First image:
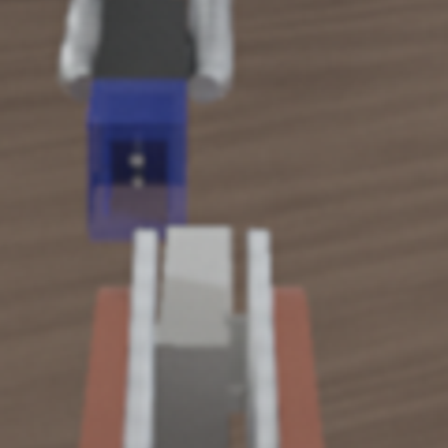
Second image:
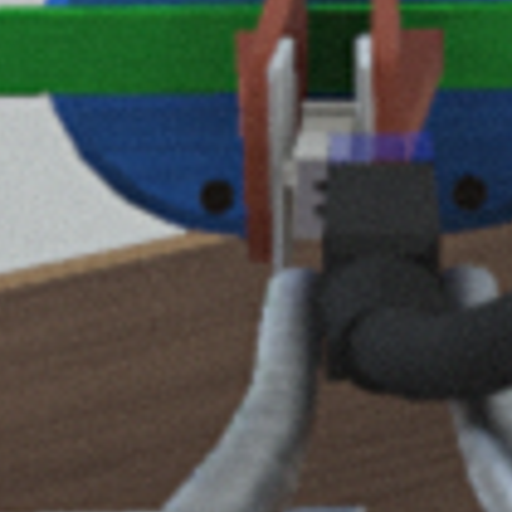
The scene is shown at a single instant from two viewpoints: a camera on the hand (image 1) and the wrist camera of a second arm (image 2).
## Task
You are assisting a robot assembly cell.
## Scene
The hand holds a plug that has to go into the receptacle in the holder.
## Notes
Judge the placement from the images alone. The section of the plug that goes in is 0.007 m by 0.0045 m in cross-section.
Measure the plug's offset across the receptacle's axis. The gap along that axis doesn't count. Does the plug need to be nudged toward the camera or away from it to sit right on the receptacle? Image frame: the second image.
Toward it
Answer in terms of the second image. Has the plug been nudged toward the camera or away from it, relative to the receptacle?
Away from it
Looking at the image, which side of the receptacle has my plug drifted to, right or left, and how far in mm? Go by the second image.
Left, 4.8 mm
